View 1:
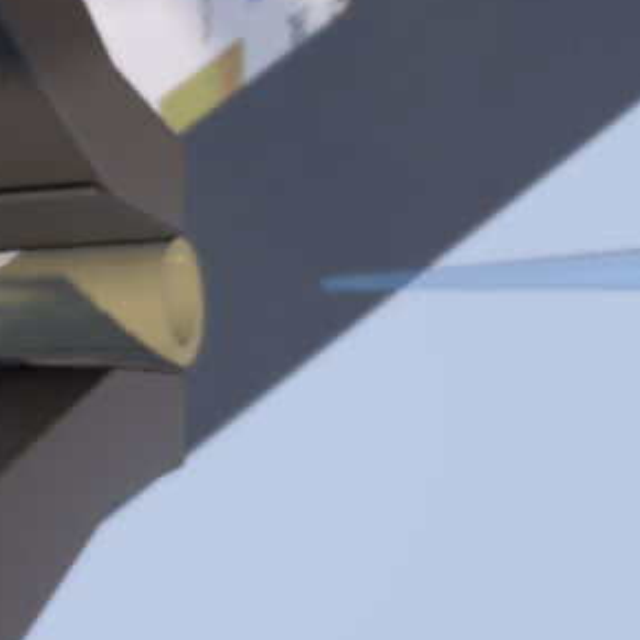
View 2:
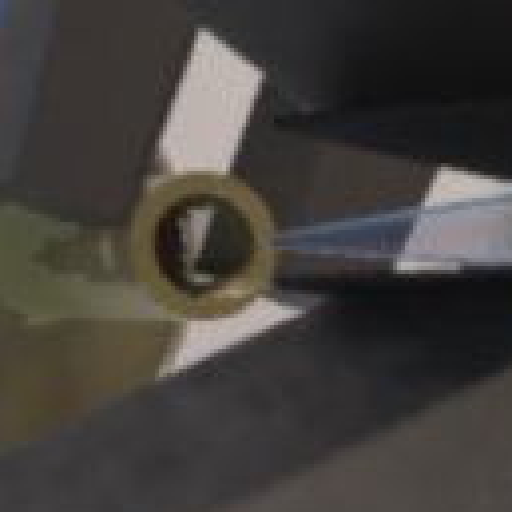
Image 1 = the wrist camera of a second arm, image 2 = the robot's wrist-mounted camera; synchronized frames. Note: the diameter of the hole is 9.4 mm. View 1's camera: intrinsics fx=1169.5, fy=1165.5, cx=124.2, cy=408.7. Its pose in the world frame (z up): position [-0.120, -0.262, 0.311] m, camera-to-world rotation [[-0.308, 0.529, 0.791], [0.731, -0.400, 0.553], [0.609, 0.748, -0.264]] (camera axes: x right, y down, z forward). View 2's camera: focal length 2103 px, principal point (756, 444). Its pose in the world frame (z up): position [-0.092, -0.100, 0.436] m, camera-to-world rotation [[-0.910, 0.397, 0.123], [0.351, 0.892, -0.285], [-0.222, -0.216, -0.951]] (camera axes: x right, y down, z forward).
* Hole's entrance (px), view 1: (183, 302)
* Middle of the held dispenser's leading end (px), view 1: (322, 284)
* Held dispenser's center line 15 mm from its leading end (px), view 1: (480, 277)
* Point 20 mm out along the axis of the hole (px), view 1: (377, 294)
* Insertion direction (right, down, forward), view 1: [-0.93, 0.01, 0.37]
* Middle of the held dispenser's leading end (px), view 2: (277, 242)
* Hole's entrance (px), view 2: (204, 245)
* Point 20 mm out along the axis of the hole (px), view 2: (287, 240)
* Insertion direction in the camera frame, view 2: [-0.55, -0.06, 0.83]
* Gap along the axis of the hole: 14.7 mm
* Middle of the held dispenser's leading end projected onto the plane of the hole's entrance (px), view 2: (218, 245)
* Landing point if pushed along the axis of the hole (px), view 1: (181, 291)

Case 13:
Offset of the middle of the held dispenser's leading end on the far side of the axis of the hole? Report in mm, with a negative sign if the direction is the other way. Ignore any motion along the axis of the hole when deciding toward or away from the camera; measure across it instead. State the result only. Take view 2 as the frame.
1.2

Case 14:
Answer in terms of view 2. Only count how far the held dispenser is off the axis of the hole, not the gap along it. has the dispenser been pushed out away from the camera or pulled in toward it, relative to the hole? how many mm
pushed out away from the camera, 1.2 mm
